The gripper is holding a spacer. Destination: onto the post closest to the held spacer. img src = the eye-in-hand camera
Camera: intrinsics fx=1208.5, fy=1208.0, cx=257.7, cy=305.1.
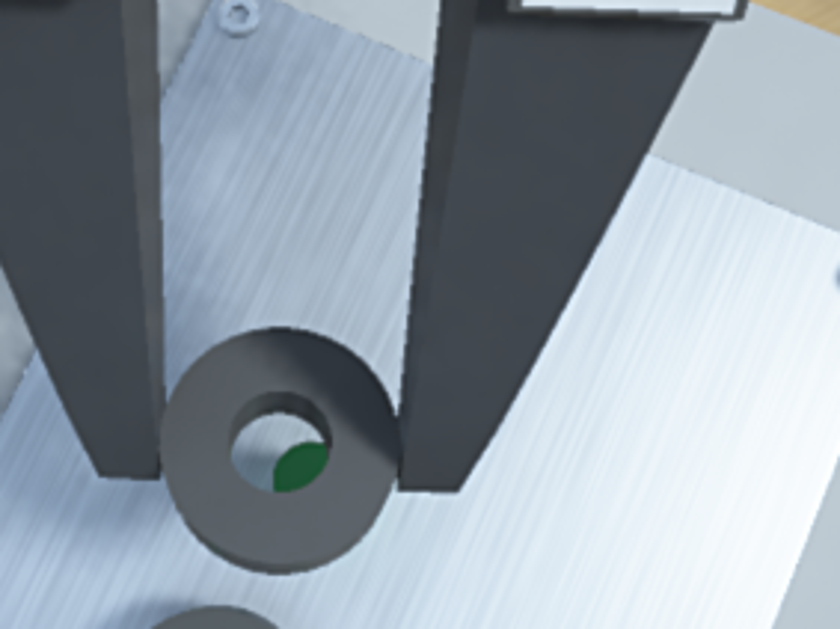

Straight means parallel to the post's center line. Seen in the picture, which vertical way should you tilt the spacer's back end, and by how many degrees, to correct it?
Down, 8°

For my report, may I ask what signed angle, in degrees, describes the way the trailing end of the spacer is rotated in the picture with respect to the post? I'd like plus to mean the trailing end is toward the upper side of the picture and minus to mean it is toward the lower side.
+8°

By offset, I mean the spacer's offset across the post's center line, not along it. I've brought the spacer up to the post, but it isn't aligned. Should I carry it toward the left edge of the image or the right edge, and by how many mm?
The right edge, 3.6 mm

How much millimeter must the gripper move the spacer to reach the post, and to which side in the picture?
3.6 mm to the right

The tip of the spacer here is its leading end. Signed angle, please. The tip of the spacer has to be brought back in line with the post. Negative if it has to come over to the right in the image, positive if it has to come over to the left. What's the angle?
-3°

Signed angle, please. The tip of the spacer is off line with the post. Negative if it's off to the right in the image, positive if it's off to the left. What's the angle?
3°

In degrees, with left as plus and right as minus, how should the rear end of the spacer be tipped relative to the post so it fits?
+3°

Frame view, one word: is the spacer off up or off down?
up

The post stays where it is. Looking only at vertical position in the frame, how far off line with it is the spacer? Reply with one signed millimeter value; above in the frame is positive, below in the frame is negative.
+1.9 mm

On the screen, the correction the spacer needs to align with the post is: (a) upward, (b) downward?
(b) downward
